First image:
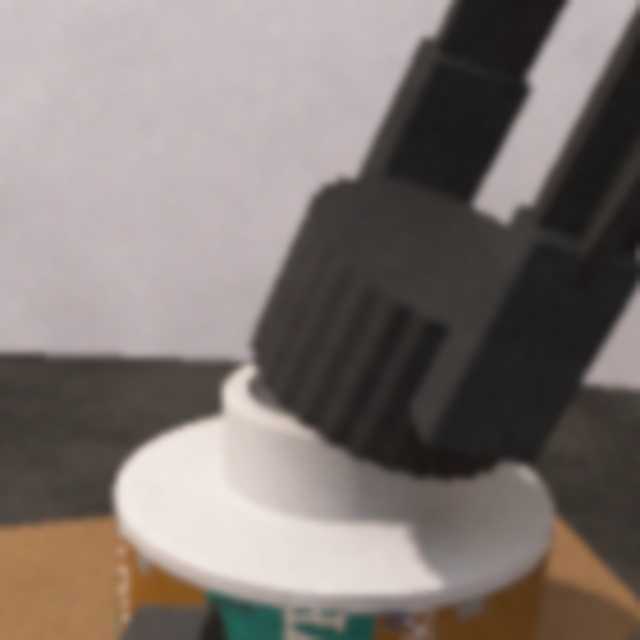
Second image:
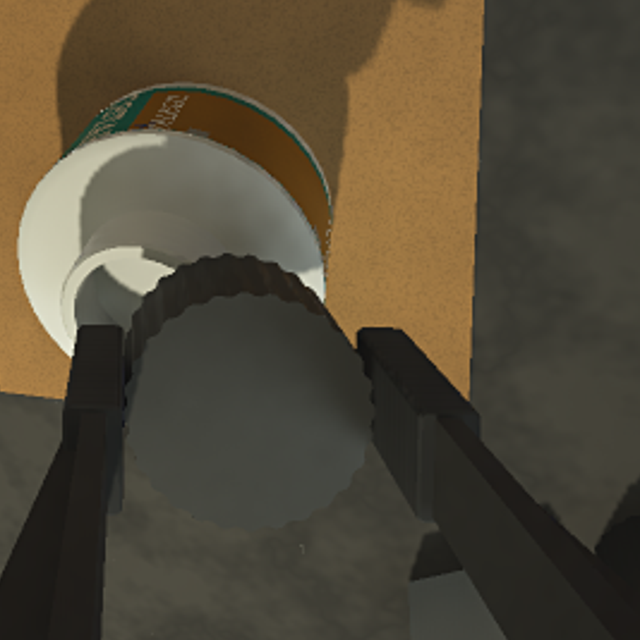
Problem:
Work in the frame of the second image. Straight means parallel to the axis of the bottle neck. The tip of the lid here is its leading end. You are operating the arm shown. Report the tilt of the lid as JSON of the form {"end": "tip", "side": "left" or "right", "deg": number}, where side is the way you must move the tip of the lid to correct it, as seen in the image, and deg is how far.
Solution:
{"end": "tip", "side": "right", "deg": 10.4}
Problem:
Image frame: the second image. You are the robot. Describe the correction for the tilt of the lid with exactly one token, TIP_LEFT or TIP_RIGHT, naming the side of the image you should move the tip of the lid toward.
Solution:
TIP_RIGHT
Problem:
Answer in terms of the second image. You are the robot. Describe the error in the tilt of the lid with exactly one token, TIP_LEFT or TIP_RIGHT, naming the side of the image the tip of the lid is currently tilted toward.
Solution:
TIP_LEFT
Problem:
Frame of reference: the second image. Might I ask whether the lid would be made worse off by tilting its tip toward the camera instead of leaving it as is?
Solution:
No
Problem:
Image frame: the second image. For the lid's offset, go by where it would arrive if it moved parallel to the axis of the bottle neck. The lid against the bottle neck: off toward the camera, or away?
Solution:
toward the camera
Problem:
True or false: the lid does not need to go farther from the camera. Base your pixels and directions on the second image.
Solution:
False
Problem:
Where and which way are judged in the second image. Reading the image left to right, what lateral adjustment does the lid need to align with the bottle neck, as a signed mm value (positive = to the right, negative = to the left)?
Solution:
-20.4 mm
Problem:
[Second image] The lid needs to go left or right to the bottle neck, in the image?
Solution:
Left
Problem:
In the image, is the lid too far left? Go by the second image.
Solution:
No
